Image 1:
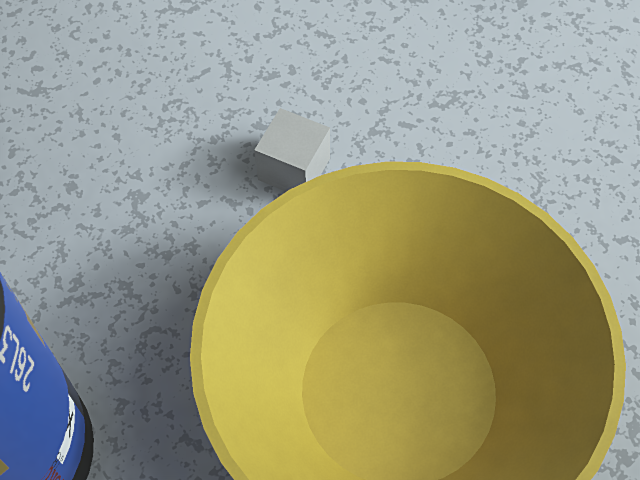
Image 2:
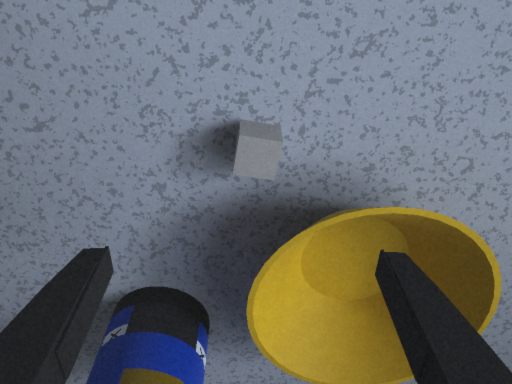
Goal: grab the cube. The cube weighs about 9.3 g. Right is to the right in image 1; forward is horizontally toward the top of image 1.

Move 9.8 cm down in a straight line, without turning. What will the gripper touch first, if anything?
Nothing
